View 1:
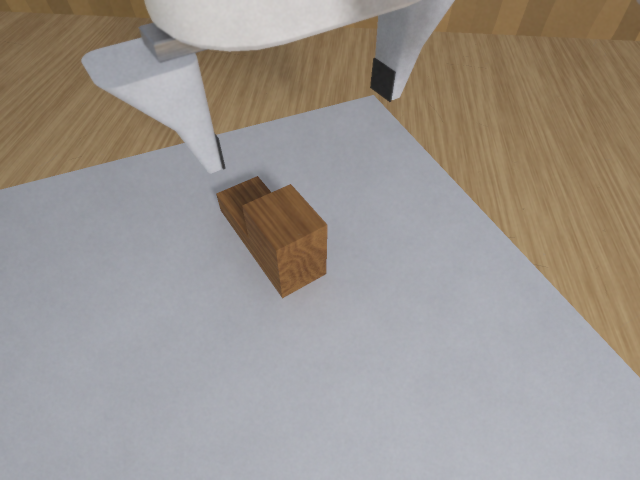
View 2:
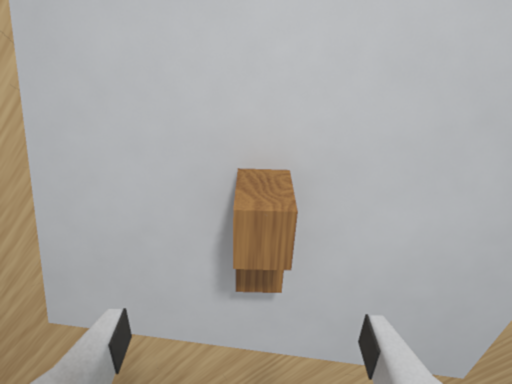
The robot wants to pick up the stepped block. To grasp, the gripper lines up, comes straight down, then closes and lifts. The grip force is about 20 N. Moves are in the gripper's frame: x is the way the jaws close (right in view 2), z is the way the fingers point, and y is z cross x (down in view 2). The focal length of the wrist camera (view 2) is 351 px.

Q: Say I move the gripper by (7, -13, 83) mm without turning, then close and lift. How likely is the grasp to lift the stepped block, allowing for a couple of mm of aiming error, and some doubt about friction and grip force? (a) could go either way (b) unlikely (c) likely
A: a
